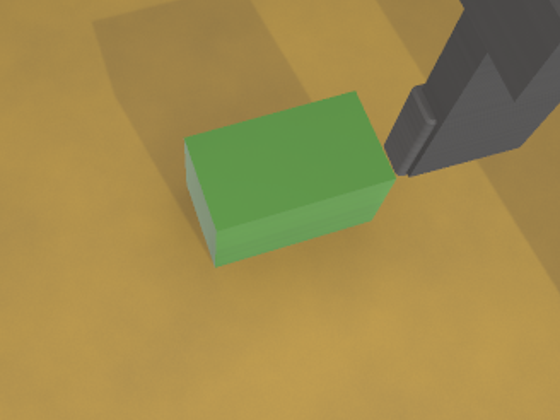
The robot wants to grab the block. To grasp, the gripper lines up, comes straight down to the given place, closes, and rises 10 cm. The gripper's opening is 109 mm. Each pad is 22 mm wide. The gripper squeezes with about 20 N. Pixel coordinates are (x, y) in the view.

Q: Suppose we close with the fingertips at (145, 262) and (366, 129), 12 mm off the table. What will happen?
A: It's held firmly, and lifts cleanly.
